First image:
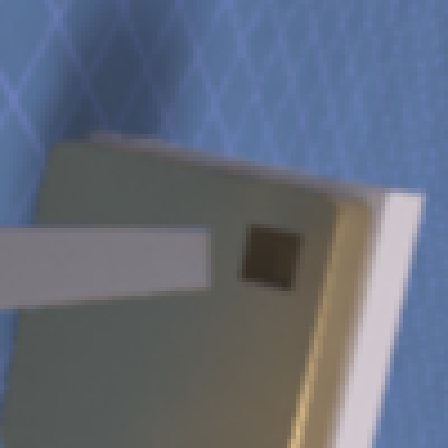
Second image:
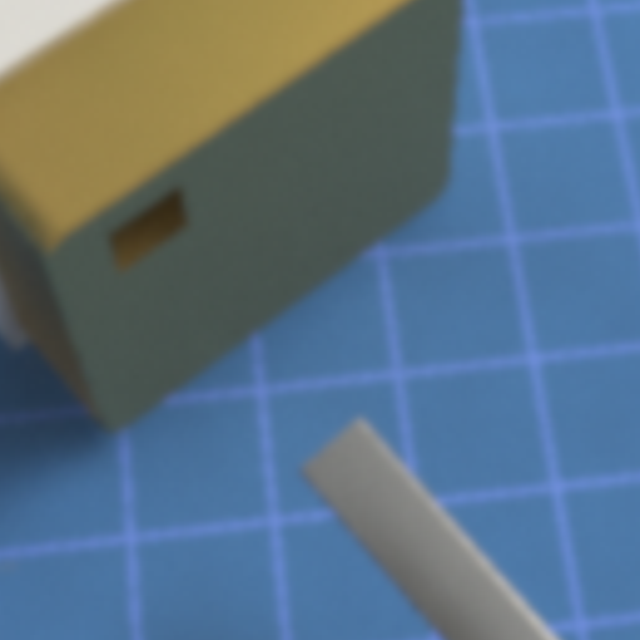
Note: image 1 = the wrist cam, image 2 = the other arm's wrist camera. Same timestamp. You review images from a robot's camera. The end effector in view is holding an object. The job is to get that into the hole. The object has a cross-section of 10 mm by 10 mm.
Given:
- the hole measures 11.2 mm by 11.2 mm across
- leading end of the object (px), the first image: [181, 258]
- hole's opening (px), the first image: [270, 257]
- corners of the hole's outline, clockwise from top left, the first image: [249, 223], [303, 235], [292, 292], [238, 279]
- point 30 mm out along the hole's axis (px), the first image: [214, 261]
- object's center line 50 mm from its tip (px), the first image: [43, 264]
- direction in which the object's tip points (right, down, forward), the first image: [0.29, -0.03, 0.96]
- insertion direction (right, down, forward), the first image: [0.31, -0.04, 0.95]
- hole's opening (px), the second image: [149, 230]
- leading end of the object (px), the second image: [337, 452]
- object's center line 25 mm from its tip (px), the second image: [470, 607]
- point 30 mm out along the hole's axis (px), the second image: [296, 397]
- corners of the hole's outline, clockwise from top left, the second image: [107, 235], [180, 184], [188, 225], [118, 274]
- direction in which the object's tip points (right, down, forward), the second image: [-0.64, -0.68, 0.36]
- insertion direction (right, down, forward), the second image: [-0.65, -0.68, 0.34]
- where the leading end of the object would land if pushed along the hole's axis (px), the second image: [151, 240]
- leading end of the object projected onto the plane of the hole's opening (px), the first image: [256, 253]

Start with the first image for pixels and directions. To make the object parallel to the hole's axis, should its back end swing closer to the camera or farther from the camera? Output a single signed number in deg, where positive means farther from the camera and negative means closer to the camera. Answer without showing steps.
1

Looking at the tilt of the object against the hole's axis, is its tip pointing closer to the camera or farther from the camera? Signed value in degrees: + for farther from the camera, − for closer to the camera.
1

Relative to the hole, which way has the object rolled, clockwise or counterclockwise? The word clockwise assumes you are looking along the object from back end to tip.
counterclockwise

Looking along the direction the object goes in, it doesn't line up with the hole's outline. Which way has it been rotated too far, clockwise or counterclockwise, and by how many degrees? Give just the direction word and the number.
counterclockwise 12

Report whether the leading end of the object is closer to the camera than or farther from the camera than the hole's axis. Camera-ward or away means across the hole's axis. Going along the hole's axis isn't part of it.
farther

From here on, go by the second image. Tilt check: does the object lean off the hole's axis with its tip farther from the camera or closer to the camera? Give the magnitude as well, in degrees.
farther, 1 deg

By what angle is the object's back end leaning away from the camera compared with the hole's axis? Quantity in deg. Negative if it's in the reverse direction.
-1
